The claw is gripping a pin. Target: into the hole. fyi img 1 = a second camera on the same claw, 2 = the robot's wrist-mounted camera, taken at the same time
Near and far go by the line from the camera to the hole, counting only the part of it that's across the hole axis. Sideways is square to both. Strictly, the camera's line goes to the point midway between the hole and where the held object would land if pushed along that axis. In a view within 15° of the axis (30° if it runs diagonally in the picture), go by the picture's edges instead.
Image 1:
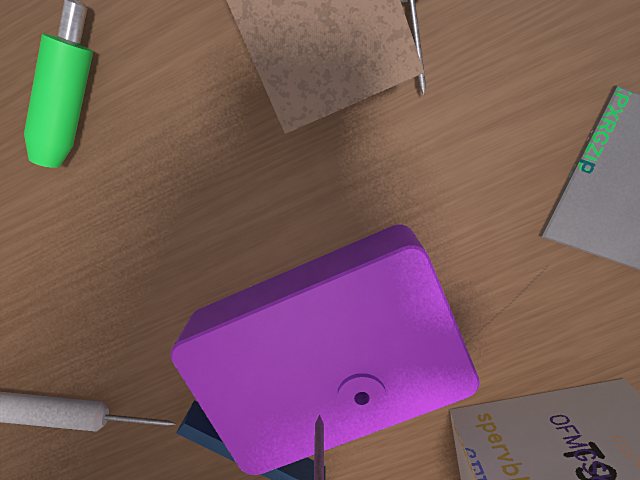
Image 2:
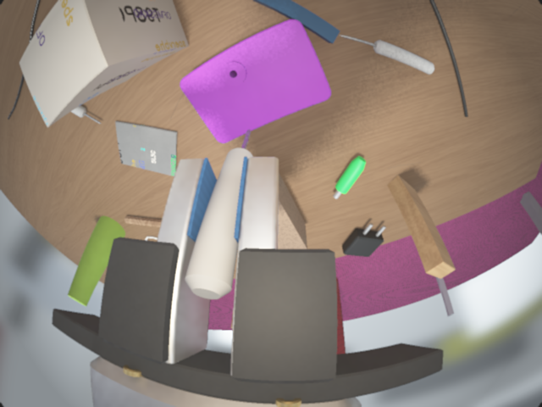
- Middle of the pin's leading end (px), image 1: (319, 415)
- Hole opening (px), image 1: (361, 398)
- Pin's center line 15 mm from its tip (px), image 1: (319, 469)
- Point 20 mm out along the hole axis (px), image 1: (368, 446)
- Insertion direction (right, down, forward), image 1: [0.01, -0.30, 0.95]
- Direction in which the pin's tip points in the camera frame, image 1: [0.00, -0.30, 0.95]
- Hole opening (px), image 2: (233, 74)
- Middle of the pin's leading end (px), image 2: (249, 129)
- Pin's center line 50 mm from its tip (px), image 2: (226, 206)
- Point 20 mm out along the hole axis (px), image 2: (225, 80)
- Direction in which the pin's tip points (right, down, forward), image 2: [0.04, -0.70, 0.72]
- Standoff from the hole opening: 34.7 mm
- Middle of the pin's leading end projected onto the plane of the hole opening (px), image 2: (257, 106)
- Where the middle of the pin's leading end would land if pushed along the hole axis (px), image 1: (320, 335)

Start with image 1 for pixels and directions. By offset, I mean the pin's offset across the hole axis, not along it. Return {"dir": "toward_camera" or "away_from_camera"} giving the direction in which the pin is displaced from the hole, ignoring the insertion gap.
{"dir": "toward_camera"}

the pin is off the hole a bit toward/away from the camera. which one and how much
toward, 22.1 mm

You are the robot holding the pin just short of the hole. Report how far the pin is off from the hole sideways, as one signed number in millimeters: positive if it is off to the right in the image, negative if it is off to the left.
-10.9 mm

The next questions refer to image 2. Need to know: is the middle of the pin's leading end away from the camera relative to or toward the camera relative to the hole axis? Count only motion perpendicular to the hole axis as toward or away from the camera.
Away

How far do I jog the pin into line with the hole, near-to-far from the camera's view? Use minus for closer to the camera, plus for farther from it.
-9.6 mm

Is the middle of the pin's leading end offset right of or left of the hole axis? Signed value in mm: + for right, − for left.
22.6

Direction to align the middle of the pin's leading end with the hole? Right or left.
Left
